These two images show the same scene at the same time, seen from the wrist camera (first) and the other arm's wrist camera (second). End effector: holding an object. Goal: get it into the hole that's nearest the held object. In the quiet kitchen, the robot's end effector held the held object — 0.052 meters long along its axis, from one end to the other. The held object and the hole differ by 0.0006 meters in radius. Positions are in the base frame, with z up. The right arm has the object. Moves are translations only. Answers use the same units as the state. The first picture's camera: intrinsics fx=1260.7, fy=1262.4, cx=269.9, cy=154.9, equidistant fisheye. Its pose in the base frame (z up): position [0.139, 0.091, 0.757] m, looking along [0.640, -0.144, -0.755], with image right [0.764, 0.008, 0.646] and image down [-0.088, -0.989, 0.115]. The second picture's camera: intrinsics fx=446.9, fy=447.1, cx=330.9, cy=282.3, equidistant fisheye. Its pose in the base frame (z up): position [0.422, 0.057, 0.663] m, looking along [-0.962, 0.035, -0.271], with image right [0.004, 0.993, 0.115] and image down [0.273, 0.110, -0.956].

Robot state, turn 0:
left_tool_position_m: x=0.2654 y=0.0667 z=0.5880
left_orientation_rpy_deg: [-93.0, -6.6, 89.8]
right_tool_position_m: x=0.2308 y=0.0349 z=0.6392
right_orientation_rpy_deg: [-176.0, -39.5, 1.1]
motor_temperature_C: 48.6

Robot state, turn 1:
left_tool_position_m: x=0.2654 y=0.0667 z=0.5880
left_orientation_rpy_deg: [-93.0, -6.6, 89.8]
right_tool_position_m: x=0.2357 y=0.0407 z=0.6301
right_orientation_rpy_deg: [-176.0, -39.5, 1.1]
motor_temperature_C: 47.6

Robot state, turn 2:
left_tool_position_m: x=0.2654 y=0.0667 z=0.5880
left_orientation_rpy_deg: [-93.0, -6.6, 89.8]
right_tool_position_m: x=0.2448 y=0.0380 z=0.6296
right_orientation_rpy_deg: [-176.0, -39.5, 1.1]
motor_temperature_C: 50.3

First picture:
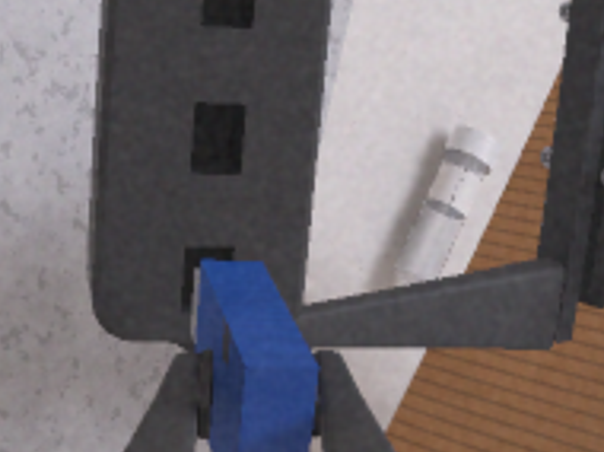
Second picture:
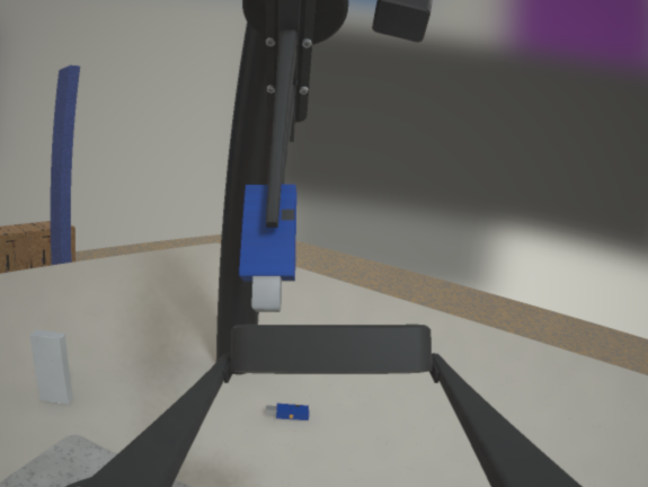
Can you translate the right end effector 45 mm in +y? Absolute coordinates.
x=0.2448 y=0.0830 z=0.6296
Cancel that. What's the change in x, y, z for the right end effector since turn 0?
x=0.0140 y=0.0031 z=-0.0096
